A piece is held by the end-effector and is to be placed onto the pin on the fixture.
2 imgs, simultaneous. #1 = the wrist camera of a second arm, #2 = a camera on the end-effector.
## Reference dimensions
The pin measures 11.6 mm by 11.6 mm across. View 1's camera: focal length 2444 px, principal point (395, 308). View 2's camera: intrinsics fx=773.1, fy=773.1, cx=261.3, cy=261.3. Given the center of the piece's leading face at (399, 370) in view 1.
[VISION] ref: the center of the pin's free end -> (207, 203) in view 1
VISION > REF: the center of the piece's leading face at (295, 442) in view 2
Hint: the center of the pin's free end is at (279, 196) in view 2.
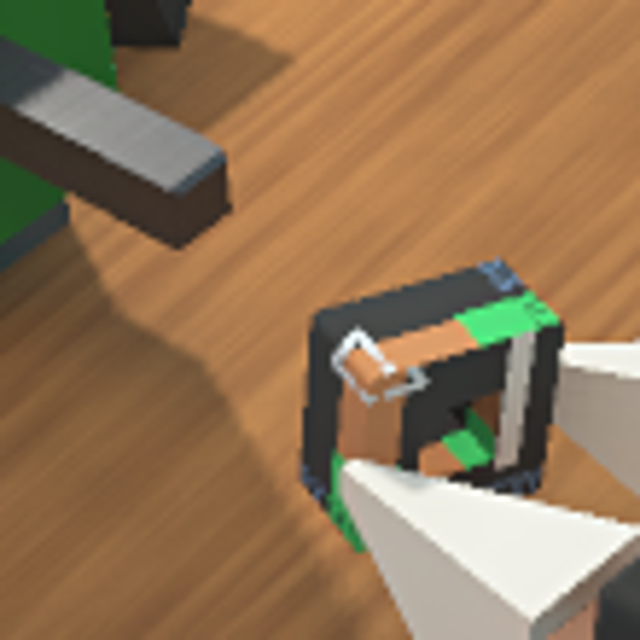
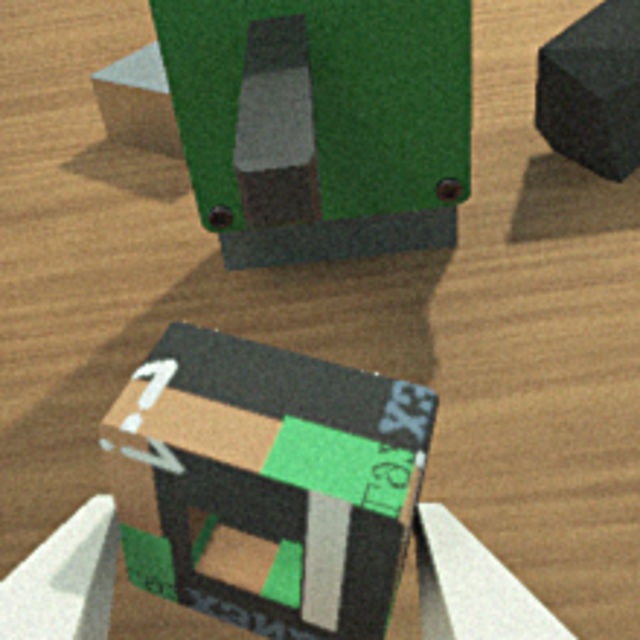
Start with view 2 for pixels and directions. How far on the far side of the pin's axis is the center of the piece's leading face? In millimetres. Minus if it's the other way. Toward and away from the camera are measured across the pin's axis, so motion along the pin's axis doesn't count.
13

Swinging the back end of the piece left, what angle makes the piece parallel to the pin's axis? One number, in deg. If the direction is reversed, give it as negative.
-20

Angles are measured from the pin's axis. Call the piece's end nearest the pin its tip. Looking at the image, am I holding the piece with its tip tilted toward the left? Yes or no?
No

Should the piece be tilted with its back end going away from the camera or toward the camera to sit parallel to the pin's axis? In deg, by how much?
toward, 2°

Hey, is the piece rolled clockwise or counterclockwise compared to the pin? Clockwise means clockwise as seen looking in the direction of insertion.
clockwise

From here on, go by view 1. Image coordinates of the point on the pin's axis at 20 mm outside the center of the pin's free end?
(312, 258)

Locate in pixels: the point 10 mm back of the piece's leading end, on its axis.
(436, 412)

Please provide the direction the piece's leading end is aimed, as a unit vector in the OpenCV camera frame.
[-0.50, -0.55, 0.67]

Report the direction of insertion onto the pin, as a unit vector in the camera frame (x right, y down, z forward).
[-0.77, -0.40, 0.50]

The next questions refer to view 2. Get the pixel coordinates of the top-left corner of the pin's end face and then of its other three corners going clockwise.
(242, 172), (307, 164), (314, 219), (252, 226)

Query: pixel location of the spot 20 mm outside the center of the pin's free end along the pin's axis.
(278, 279)

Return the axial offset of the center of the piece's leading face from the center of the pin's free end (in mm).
35 mm

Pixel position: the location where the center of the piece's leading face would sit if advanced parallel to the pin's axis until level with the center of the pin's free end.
(292, 268)

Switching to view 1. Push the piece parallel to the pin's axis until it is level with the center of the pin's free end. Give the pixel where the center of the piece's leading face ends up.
(217, 272)

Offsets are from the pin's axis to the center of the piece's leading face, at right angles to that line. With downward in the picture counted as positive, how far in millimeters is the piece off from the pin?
+8 mm
